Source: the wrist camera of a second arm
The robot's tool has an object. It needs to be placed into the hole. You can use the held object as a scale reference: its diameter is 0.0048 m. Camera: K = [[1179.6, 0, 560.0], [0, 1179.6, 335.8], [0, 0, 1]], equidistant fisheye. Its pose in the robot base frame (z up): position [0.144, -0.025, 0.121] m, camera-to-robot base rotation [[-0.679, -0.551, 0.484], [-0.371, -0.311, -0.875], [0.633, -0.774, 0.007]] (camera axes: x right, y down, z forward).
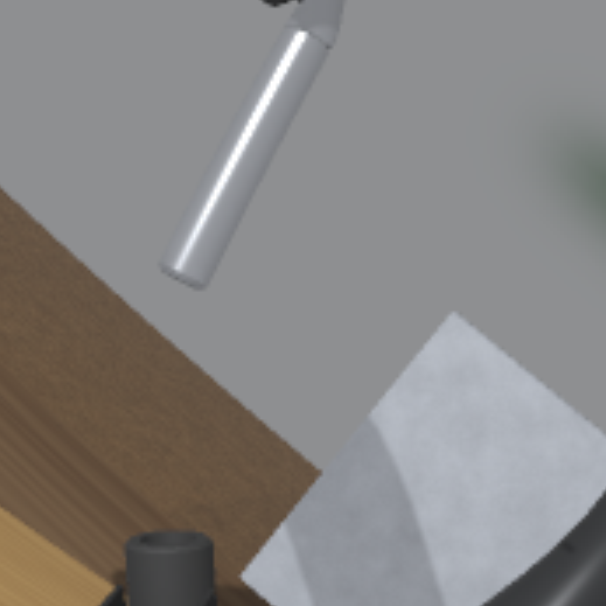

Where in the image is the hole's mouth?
[168, 538]
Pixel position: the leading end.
[180, 280]
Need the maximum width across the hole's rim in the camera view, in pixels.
57
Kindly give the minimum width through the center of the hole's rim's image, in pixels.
12
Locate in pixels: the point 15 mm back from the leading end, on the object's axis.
[257, 130]
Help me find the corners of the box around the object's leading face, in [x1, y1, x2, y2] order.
[160, 270, 199, 290]
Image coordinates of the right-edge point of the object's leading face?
[199, 290]
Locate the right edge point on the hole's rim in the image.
[196, 537]
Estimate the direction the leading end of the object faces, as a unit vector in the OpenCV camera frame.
[-0.41, 0.90, -0.16]
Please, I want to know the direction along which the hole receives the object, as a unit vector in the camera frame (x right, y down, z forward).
[0.00, 1.00, 0.05]
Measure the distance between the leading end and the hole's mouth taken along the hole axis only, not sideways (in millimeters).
23.6
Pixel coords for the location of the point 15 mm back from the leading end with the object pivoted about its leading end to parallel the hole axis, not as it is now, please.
[181, 109]
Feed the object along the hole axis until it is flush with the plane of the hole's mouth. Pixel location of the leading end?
[189, 546]
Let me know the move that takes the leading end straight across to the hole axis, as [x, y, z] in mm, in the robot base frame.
[3.3, -1.3, -1.7]
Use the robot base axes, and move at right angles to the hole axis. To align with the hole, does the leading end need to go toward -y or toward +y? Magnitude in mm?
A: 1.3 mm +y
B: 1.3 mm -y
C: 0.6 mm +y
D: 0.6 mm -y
B
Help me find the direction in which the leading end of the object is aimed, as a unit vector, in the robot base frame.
[-0.29, 0.01, -0.96]
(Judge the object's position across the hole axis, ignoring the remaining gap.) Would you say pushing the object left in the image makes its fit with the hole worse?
No
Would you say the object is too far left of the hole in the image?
No
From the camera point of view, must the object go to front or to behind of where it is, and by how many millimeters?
To behind, 3.5 mm
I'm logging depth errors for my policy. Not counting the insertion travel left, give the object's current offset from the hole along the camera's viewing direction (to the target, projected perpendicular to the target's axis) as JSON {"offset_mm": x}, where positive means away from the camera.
{"offset_mm": -3.5}
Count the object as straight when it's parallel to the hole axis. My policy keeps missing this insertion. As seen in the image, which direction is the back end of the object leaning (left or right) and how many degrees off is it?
Right, 27.4 degrees
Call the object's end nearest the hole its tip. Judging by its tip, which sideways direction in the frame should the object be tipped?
Right
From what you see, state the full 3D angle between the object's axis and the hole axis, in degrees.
27.7
